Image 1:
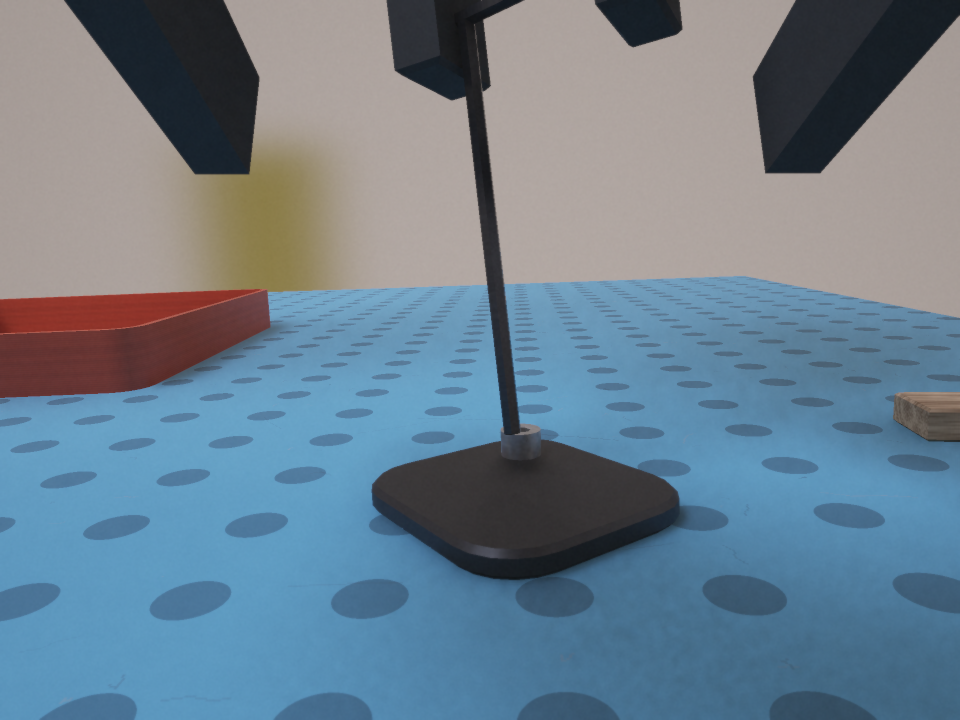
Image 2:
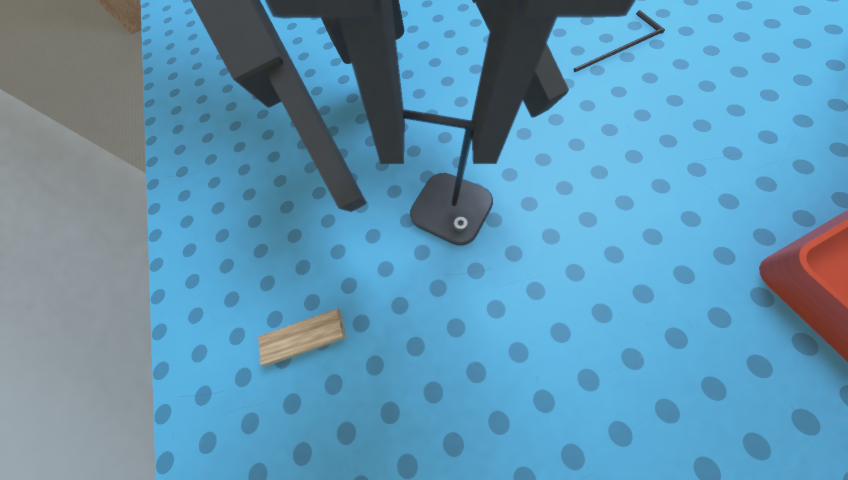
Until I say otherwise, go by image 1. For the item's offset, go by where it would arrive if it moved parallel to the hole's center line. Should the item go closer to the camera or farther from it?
Farther
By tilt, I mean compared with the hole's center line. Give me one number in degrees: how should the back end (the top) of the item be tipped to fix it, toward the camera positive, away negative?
+8°
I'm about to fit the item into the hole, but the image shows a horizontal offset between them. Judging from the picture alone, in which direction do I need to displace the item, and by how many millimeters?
Right, 1.4 mm.
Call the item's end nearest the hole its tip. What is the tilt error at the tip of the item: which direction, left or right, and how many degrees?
Right, 5°
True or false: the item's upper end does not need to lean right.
false
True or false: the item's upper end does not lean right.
true
